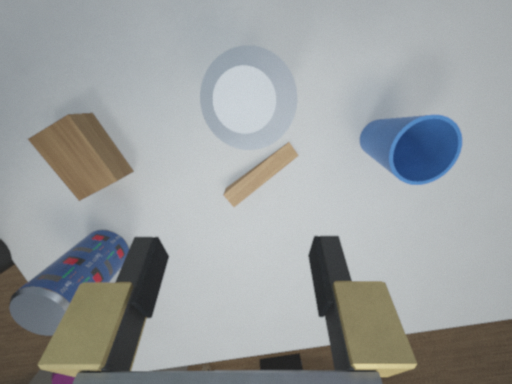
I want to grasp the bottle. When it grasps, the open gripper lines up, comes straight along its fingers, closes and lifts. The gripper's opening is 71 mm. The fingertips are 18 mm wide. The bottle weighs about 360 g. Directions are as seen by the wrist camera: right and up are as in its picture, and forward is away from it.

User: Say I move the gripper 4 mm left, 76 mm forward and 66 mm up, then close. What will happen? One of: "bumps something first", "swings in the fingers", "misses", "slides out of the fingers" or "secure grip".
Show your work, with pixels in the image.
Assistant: Open fingertips: (195, 143) and (283, 142)
Their height above the table: 109 mm
Way in: clear.
The fingers overlap it by 22 mm from their tips.
They meet a corner or a slope.
That's too steep for friction to hold.
Answer: slides out of the fingers

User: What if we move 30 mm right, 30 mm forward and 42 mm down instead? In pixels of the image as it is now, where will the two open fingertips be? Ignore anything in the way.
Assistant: (232, 302) and (347, 302)

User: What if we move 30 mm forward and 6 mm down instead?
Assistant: (184, 245) and (298, 244)

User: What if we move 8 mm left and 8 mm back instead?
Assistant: (140, 250) and (297, 249)

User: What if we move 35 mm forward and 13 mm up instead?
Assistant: (186, 213) and (297, 212)
